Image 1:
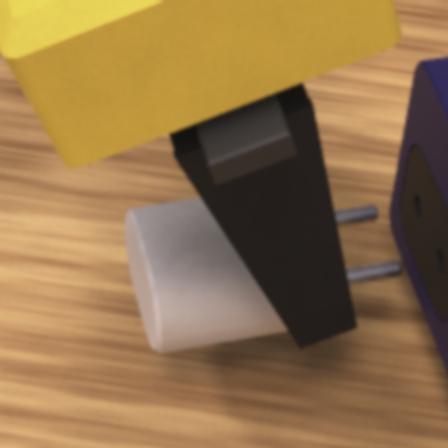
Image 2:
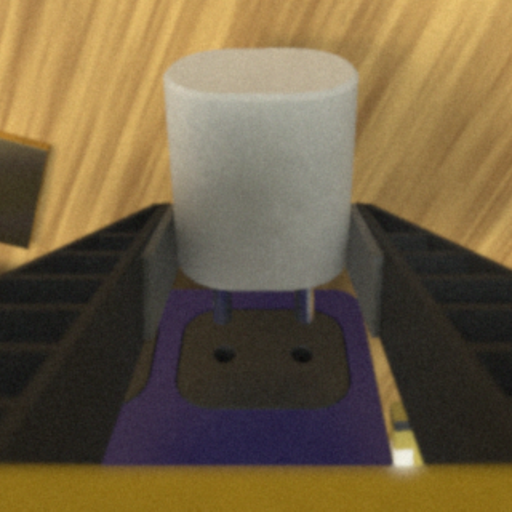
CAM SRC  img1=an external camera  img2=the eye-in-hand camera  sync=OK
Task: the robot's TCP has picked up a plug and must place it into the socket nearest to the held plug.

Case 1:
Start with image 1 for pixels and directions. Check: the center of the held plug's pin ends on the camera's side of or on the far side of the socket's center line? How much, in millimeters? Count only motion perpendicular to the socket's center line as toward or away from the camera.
0 mm
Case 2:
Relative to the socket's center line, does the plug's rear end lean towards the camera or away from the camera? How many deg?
Towards, 0.6°
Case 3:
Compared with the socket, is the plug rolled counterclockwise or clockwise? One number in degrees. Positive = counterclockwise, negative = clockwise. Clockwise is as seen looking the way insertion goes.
0.0
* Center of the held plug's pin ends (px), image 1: (387, 240)
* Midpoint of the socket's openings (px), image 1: (428, 233)
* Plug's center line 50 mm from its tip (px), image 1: (193, 272)
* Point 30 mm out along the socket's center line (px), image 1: (314, 252)
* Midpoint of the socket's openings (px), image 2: (263, 353)
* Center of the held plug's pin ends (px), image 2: (263, 319)
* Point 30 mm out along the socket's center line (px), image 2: (263, 253)
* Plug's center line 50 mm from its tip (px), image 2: (261, 130)
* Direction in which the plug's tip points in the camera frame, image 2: [0.01, 0.90, 0.44]
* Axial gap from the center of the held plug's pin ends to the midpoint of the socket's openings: 11 mm
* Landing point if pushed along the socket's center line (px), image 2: (263, 354)
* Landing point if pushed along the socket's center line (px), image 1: (428, 233)
